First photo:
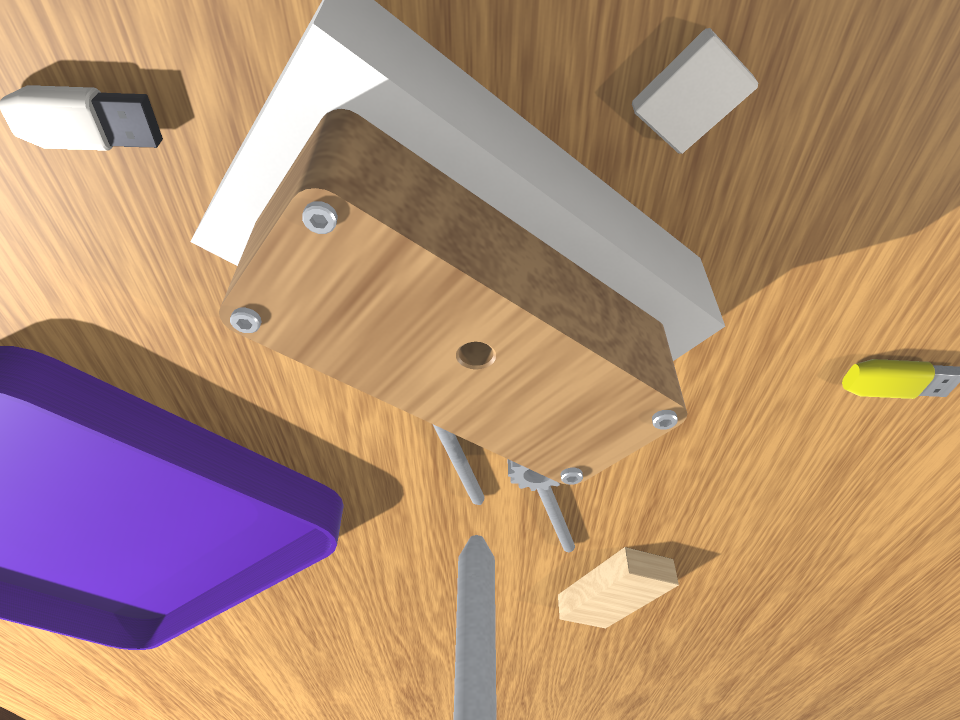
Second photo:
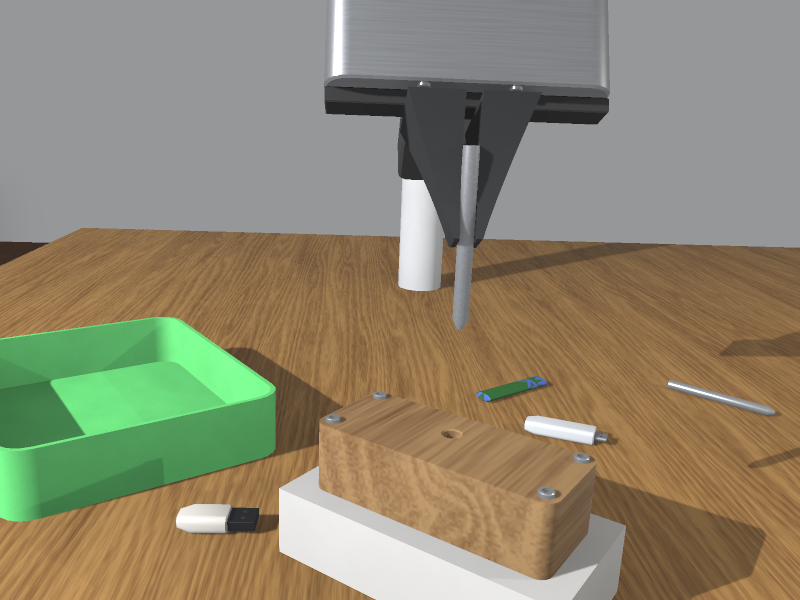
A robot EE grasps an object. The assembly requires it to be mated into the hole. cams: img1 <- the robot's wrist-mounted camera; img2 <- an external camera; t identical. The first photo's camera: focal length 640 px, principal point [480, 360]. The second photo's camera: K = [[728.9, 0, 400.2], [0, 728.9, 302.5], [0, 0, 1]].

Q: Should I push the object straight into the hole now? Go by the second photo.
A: Yes. It's lined up and straight, so slide it straight in.
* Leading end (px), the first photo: [476, 538]
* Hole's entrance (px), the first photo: [475, 355]
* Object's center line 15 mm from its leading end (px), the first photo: [475, 626]
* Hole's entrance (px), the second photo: [452, 433]
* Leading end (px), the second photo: [459, 328]
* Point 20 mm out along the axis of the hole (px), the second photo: [455, 386]
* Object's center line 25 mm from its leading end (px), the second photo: [463, 265]
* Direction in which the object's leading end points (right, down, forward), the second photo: [-0.04, 0.96, 0.26]
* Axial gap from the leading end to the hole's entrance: 44 mm
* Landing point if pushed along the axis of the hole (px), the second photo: [453, 433]
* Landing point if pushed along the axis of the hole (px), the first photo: [478, 354]
